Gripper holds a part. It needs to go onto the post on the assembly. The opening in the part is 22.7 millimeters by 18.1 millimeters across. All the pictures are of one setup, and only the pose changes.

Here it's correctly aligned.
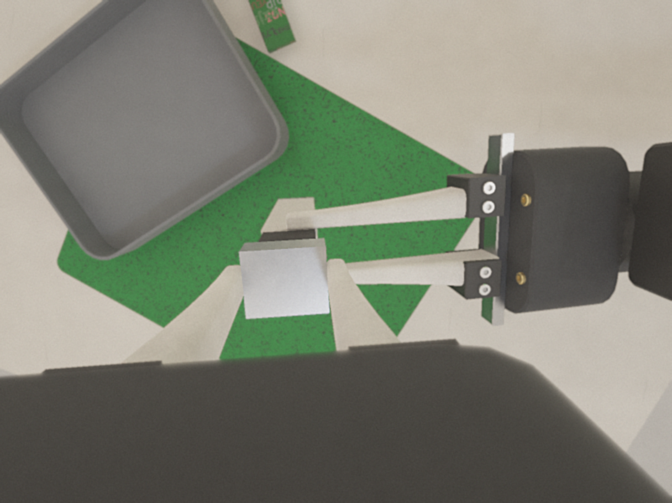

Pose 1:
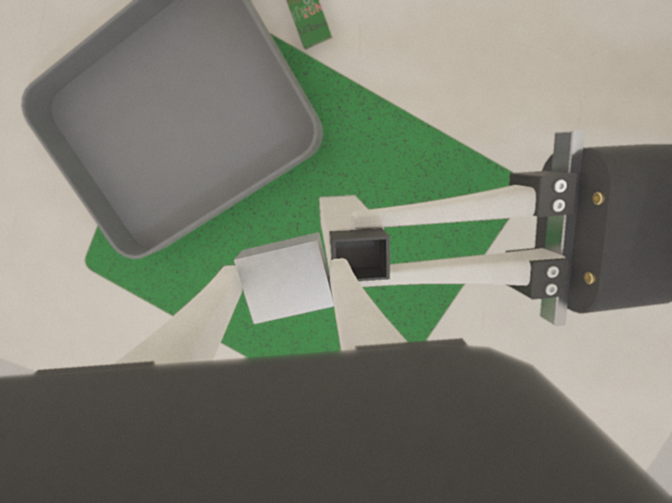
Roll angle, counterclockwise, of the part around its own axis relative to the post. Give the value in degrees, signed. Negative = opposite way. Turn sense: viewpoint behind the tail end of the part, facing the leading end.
11

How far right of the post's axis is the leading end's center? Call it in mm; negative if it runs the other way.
-26.8

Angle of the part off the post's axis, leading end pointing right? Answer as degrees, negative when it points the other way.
4

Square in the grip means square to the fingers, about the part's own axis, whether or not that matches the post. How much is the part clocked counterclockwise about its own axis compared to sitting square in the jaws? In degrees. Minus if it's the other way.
11
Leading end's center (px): x=289, y=271
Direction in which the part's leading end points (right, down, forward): [0.01, -0.25, 0.97]
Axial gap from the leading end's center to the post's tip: 10.5 mm

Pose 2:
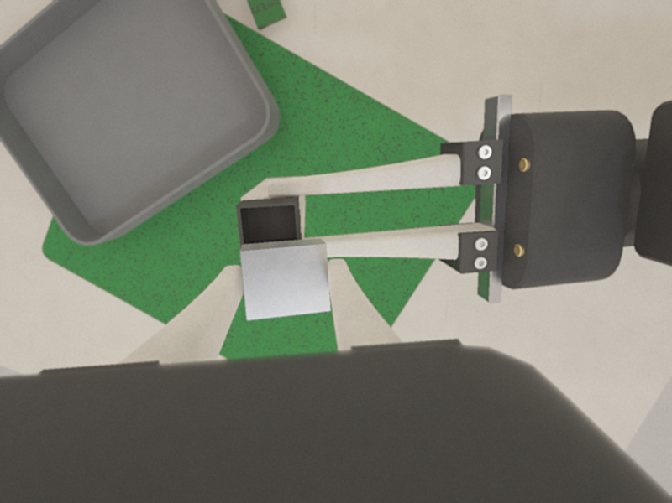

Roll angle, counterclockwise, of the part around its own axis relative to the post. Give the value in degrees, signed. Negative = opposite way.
0

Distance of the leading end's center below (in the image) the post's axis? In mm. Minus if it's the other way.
15.0

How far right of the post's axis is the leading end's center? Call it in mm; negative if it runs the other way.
5.4

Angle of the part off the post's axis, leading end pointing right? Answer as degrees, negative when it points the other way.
-7

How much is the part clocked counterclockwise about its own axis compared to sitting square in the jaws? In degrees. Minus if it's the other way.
0
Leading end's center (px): x=284, y=272
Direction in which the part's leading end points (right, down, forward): [-0.18, -0.18, 0.97]

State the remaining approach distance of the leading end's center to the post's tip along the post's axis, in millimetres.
Hard to tell from nearly end-on: probably 2 to 19 mm. A look from the side would settle it.

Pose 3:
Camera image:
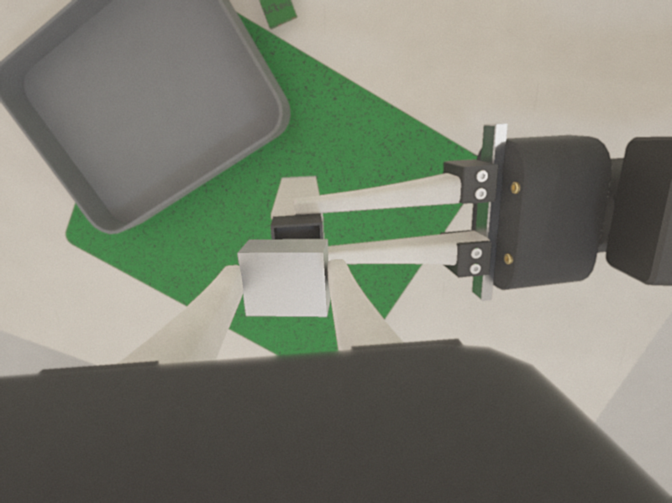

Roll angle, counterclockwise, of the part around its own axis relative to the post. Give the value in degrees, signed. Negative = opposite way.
0

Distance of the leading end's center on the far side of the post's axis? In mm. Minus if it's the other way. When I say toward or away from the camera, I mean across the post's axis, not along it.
-0.4

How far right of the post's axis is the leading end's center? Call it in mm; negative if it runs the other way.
-2.3

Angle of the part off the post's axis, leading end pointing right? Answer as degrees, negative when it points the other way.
9

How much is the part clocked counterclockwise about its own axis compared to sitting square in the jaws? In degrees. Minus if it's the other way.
0
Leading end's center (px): x=290, y=269
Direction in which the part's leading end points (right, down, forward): [0.09, -0.36, 0.93]
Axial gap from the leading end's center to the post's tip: 31.8 mm

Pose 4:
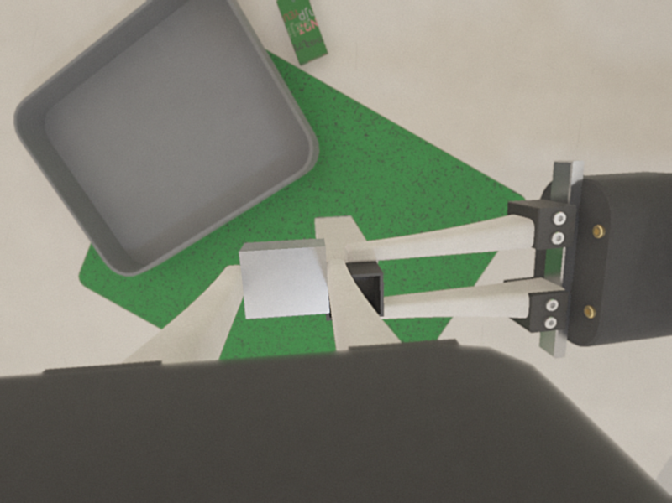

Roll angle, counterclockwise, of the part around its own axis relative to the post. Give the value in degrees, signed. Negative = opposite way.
0

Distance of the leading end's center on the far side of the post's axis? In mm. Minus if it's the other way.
-13.2

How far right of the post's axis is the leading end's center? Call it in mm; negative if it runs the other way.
-23.2

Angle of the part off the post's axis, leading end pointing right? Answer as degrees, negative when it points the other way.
0

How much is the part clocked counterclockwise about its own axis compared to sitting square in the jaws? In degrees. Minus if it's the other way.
0
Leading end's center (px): x=287, y=271
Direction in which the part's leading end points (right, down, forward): [-0.07, -0.24, 0.97]
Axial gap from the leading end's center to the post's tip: 2.6 mm

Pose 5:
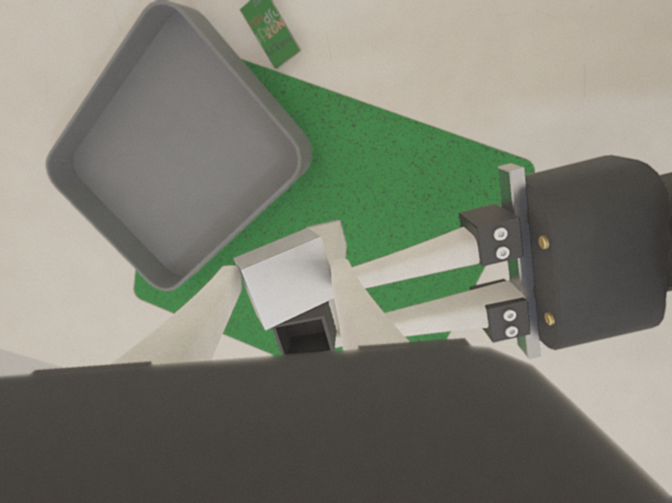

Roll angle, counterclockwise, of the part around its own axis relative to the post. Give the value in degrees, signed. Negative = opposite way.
2

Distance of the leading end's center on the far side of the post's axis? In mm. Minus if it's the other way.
-31.4

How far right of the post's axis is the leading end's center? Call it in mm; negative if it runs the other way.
-15.2

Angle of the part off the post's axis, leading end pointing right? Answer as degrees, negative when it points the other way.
-24

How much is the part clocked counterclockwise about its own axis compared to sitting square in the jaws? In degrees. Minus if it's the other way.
14
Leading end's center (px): x=281, y=271
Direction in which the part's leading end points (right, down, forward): [-0.40, -0.28, 0.87]
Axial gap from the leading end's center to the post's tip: 9.9 mm

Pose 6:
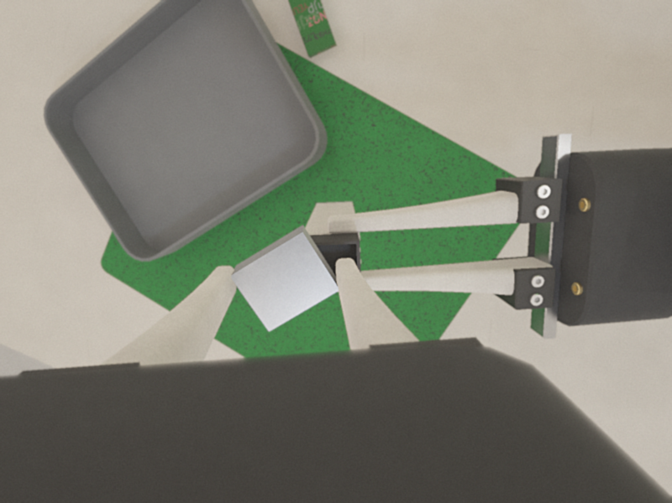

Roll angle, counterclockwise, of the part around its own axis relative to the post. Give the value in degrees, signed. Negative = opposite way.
28

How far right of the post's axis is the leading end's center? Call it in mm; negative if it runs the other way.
-15.0

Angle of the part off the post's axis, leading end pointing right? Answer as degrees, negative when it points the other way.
-4

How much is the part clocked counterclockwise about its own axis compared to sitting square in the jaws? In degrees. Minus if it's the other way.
28
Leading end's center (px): x=287, y=271
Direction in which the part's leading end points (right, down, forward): [-0.07, -0.24, 0.97]

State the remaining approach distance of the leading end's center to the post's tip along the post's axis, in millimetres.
Hard to tell from nearly end-on: probably 6 to 22 mm. A look from the side would settle it.

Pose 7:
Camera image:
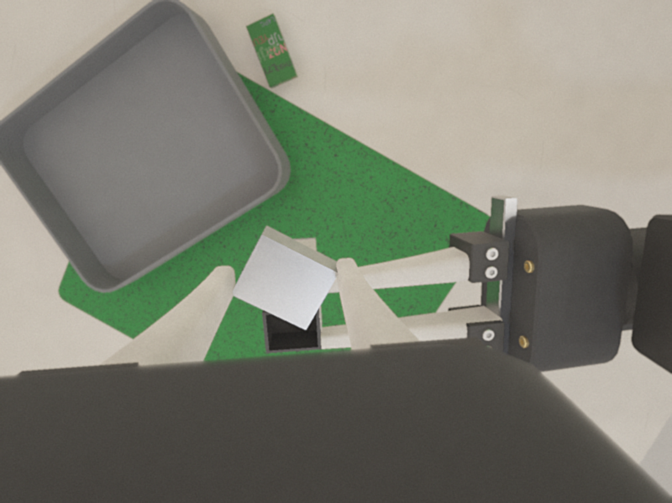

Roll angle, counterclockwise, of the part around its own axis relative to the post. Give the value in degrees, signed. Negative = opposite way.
-32

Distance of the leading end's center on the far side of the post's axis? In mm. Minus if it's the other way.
-26.7

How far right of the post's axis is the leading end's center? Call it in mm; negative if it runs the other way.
-4.3

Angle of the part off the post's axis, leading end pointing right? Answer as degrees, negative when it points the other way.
1

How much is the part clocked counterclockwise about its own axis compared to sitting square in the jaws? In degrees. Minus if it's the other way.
-32
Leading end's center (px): x=287, y=270
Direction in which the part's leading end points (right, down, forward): [-0.05, -0.29, 0.96]
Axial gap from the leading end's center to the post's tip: 8.3 mm
